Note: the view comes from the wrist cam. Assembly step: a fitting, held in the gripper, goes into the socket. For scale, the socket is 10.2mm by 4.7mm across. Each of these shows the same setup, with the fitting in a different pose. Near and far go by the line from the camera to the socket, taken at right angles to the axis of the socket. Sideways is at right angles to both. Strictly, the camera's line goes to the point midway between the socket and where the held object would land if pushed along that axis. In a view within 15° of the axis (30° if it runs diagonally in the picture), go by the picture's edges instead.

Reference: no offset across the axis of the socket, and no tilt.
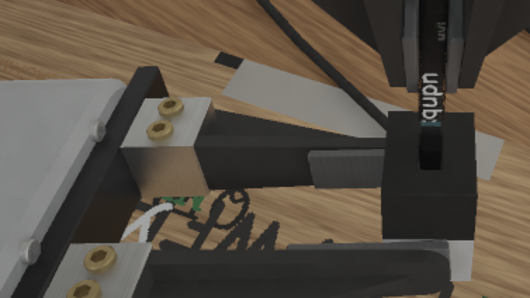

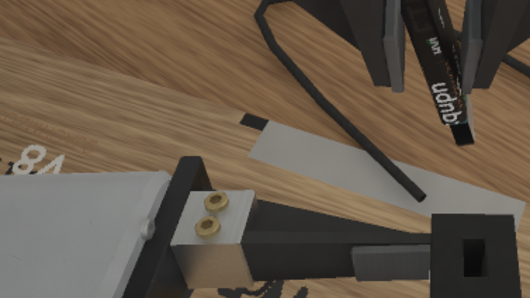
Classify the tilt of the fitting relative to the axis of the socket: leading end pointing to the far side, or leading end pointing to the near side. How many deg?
9.5° to the far side

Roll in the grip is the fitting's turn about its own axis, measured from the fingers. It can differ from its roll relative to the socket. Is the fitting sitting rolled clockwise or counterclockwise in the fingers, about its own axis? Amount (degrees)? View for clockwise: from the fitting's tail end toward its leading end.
1.2° counterclockwise

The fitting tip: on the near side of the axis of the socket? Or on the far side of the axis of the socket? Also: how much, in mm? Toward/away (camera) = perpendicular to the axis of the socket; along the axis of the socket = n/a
11.9 mm to the far side

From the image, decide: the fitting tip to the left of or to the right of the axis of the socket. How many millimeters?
3.6 mm left

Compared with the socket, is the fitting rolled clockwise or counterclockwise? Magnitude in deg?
0.1° clockwise

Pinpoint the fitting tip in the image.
(466, 131)

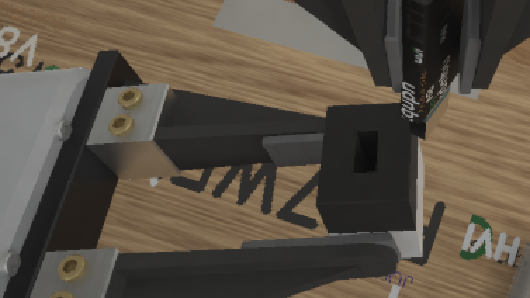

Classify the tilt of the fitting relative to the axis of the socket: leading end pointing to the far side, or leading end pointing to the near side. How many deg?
2.9° to the far side

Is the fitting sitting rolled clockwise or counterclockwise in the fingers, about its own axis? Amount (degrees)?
29.9° clockwise

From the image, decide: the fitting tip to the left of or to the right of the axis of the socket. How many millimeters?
13.9 mm right

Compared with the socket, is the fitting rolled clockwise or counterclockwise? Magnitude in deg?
30.6° clockwise

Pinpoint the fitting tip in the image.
(428, 124)

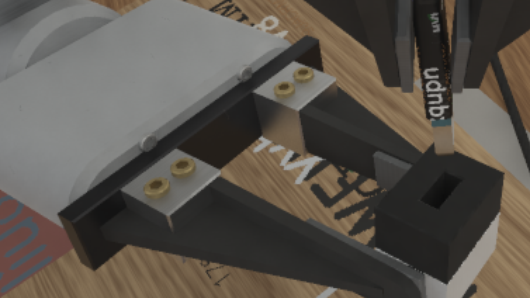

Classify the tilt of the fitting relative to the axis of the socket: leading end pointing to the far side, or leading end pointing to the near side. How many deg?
4.0° to the near side

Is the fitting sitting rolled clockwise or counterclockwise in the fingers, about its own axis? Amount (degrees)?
0.2° clockwise

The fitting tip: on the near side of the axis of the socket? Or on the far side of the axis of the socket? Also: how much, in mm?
3.7 mm to the near side

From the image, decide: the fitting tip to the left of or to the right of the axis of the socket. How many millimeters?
0.5 mm right

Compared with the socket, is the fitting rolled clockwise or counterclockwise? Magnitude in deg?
31.3° counterclockwise

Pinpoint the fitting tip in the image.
(445, 143)

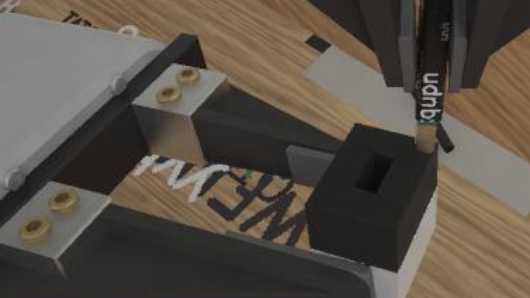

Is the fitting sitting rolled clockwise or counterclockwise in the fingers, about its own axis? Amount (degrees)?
2.4° counterclockwise

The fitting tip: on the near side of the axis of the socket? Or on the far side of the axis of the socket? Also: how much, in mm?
4.8 mm to the far side

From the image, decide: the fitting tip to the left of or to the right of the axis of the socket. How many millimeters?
9.9 mm right

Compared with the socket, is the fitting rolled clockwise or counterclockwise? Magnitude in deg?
20.4° counterclockwise

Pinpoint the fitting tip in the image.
(423, 139)

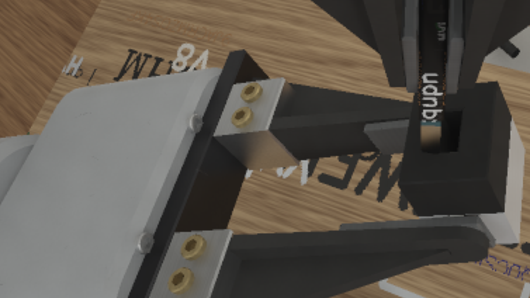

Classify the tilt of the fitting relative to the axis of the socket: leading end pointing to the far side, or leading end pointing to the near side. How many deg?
2.8° to the near side

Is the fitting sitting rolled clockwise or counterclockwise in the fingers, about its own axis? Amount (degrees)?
0.0°

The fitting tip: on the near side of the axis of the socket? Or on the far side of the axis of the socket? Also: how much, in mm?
1.0 mm to the near side

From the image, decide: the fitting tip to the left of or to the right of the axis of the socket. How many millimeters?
4.1 mm left

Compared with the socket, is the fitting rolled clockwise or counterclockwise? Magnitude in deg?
8.5° counterclockwise

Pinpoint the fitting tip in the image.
(430, 139)

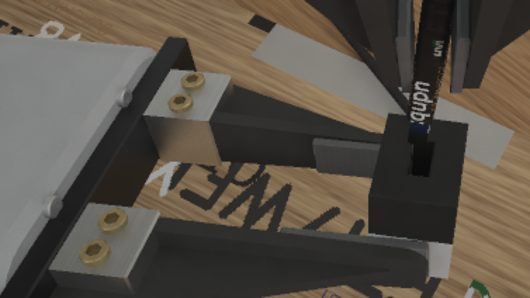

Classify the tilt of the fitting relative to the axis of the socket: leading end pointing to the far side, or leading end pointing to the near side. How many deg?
4.6° to the far side

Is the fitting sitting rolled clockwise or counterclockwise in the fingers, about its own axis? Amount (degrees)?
9.4° clockwise

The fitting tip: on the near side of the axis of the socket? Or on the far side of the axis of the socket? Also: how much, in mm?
2.9 mm to the near side

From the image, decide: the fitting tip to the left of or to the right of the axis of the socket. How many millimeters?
0.7 mm left

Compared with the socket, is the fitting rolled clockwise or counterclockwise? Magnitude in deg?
2.5° clockwise

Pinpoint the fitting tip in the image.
(420, 130)

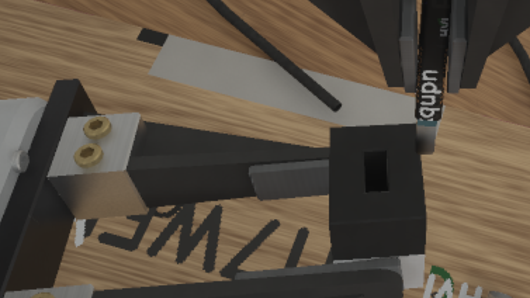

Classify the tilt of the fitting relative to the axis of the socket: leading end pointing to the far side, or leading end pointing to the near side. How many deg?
9.1° to the near side

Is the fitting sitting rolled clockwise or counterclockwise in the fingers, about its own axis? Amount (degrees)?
0.2° counterclockwise

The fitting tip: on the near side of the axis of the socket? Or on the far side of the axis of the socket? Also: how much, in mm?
2.9 mm to the far side

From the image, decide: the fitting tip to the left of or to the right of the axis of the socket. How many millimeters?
9.8 mm right

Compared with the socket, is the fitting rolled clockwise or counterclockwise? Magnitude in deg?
6.1° clockwise

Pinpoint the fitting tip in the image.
(424, 142)
